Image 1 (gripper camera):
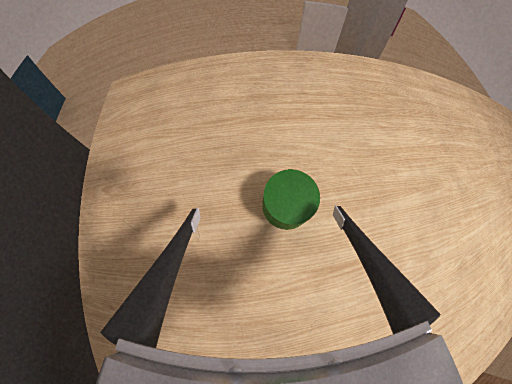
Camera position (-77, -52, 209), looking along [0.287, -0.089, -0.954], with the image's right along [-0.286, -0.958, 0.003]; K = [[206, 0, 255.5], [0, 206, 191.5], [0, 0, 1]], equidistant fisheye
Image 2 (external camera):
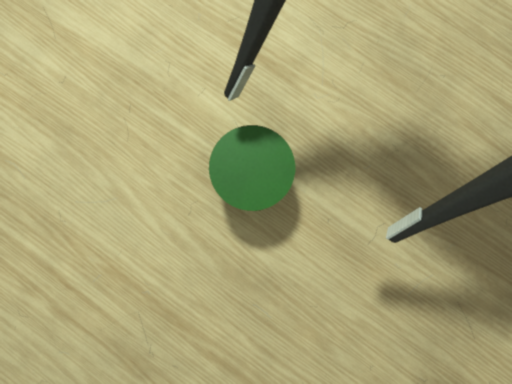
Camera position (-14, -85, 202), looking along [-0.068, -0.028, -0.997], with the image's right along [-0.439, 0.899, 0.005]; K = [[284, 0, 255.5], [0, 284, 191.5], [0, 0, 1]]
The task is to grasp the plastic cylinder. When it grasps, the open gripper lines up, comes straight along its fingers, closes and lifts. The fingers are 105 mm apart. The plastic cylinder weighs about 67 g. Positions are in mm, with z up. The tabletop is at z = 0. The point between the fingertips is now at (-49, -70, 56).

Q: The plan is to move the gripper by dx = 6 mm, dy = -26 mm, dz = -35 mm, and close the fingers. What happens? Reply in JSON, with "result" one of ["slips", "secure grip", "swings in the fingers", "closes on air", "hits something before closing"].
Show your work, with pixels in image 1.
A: Open fingertips: (234, 206) and (341, 204)
Their height above the table: 22 mm
Way in: clear.
The fingers overlap it by 24 mm from their tips.
Width at the pads: 50 mm
Once gripped, the pads press on it about 10° from head-on.
Weight: about 67 g
Center of mass: (289, 201)
The pads can hold that.
Answer: {"result": "secure grip"}
